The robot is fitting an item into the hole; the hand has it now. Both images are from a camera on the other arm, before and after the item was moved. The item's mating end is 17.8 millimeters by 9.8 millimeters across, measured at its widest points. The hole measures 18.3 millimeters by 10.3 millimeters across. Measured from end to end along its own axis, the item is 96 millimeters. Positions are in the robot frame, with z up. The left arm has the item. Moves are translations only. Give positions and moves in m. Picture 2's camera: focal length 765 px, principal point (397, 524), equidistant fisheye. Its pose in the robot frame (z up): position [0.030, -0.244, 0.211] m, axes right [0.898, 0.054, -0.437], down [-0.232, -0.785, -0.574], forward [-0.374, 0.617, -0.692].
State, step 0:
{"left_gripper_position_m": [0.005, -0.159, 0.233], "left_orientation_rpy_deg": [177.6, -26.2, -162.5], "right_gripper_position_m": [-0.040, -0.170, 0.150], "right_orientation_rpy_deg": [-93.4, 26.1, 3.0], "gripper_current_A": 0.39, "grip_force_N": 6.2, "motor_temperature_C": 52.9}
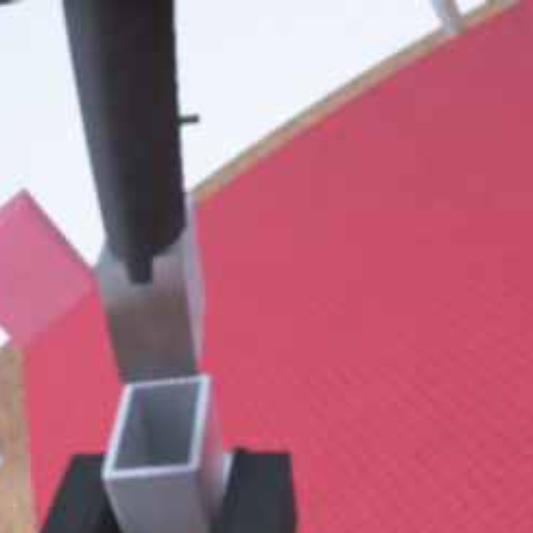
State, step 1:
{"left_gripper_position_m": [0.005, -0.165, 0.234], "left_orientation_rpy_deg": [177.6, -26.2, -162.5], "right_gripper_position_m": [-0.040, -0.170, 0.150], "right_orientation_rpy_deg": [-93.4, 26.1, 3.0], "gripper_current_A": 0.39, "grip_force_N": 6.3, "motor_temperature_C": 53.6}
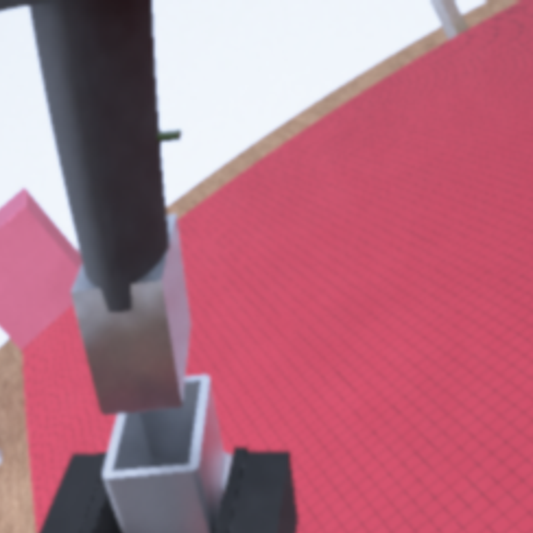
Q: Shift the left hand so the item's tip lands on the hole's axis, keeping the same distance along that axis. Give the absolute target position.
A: [0.004, -0.163, 0.234]
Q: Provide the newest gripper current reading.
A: 0.39 A
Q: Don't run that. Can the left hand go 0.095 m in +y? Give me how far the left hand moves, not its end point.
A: [0.000, 0.095, 0.000]
